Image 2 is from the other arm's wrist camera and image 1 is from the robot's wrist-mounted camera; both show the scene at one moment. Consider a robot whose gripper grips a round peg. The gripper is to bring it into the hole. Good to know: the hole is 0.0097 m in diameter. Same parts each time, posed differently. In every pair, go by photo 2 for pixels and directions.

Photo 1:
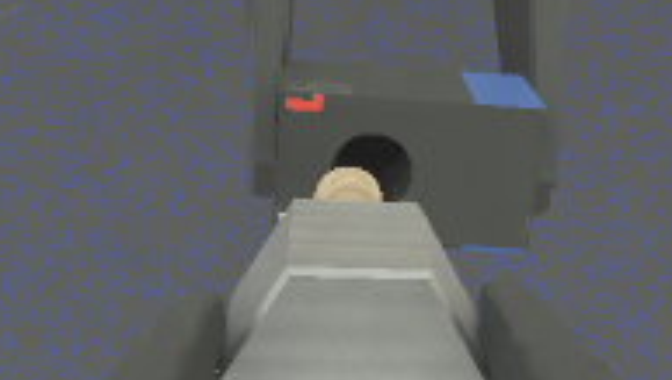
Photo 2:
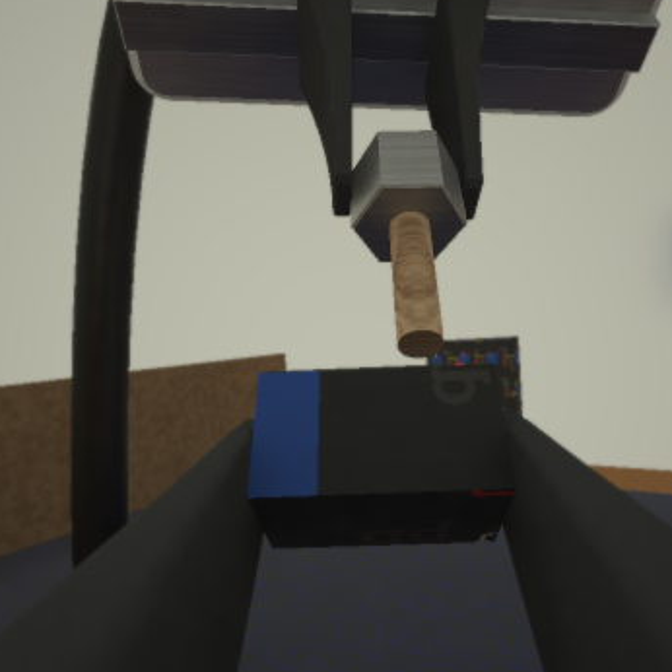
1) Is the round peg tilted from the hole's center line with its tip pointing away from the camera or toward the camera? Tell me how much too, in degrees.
0°
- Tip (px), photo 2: (420, 344)
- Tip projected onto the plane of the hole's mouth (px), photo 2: (425, 397)
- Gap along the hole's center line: 9.6 mm

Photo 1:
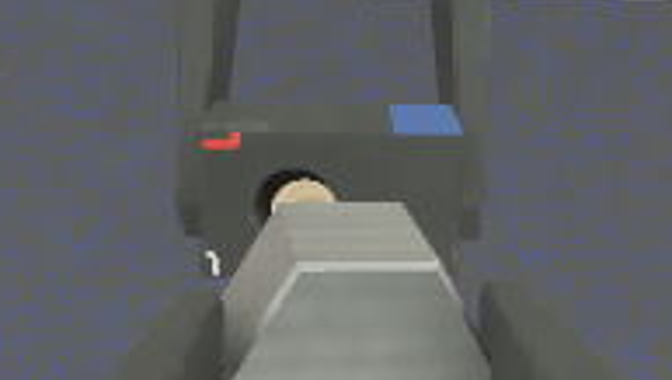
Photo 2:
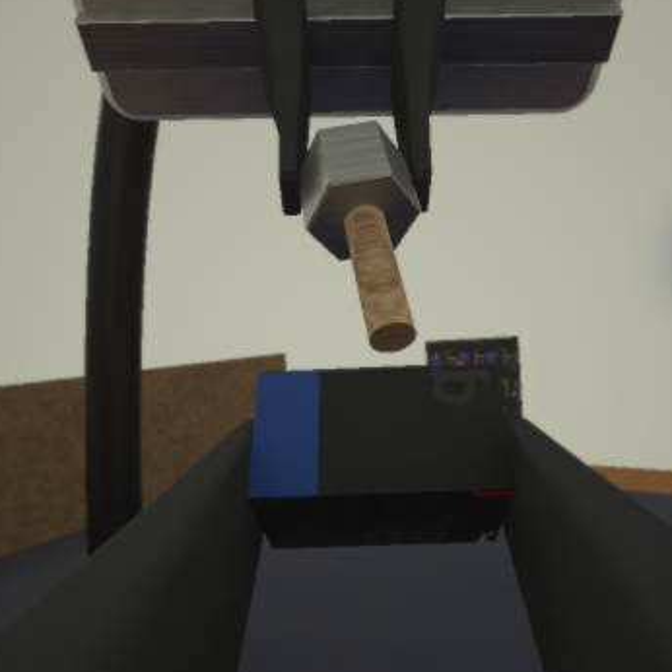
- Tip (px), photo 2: (392, 338)
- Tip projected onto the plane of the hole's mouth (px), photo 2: (396, 389)
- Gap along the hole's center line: 9.2 mm

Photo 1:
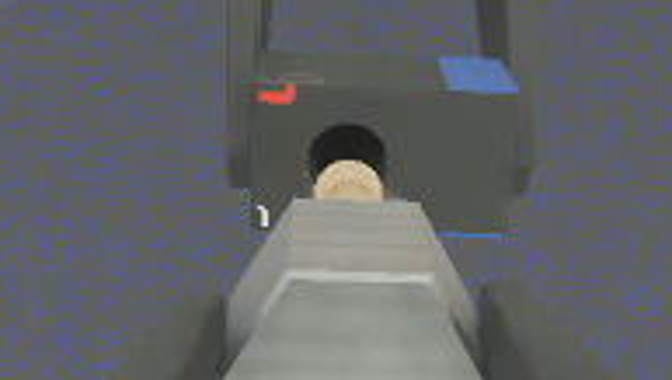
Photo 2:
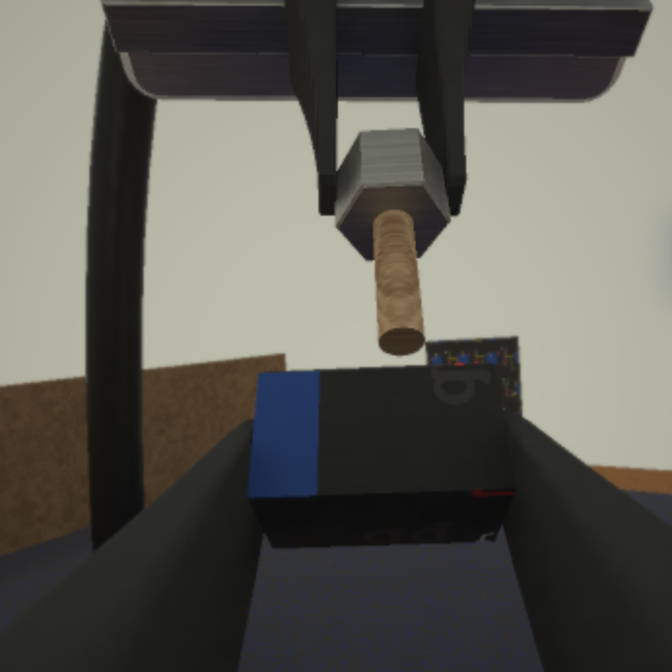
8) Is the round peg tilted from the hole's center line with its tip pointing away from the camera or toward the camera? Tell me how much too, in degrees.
0°
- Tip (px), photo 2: (401, 342)
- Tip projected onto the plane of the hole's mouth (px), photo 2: (405, 397)
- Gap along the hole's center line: 10.1 mm

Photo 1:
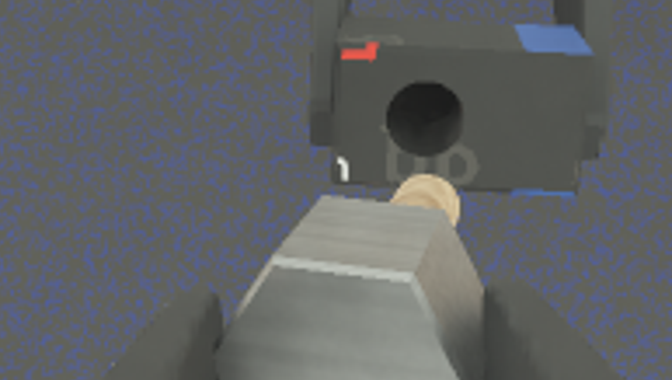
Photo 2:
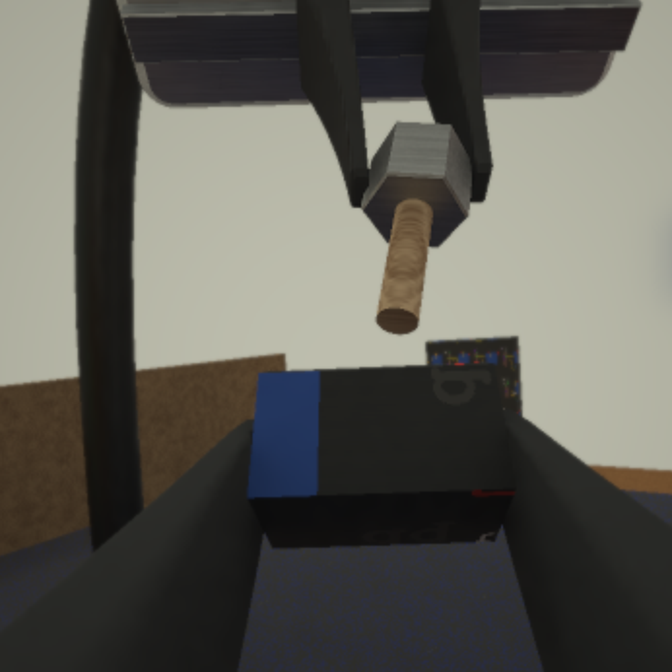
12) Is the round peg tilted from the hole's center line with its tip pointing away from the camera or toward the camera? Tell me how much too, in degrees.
1° away
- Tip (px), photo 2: (397, 321)
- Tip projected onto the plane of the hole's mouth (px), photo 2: (403, 414)
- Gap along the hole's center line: 18.2 mm

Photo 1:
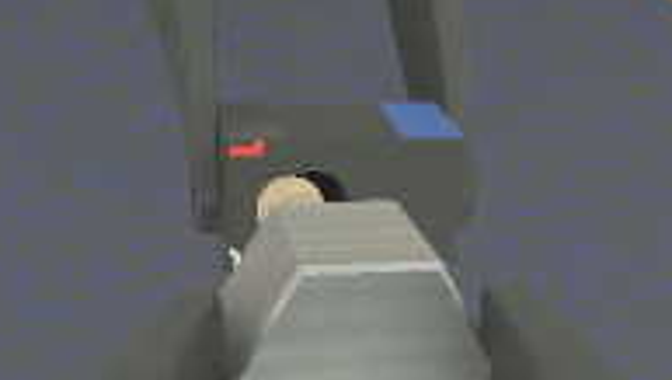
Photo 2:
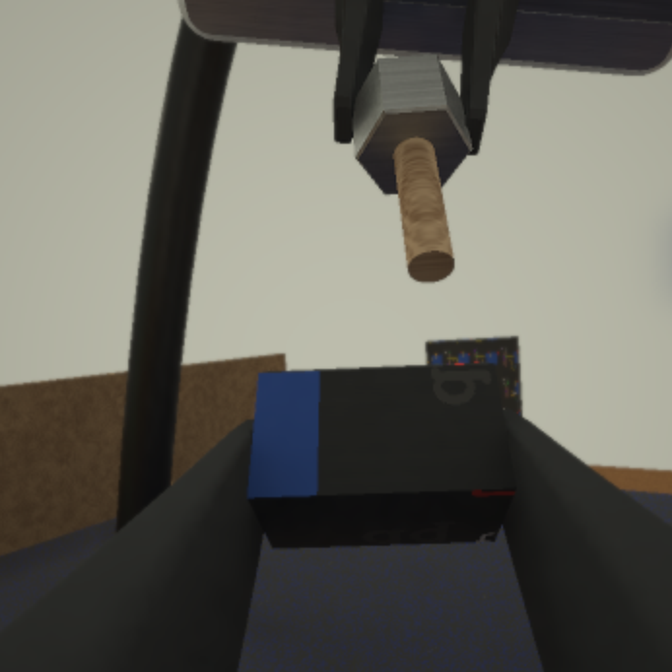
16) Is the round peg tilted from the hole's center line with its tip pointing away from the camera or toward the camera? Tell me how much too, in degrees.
3° away
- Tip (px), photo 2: (431, 267)
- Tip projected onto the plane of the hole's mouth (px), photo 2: (443, 369)
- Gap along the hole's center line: 19.0 mm

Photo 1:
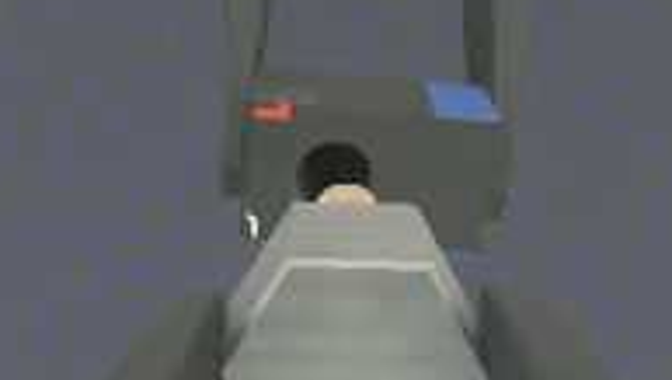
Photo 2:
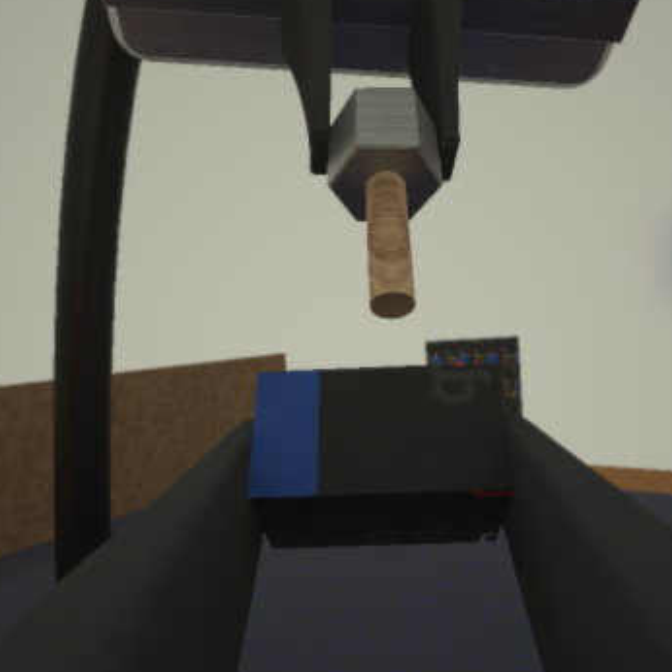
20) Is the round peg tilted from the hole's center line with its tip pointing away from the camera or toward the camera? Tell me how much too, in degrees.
5° away
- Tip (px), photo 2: (392, 305)
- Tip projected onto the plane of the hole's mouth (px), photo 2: (398, 392)
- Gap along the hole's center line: 16.3 mm
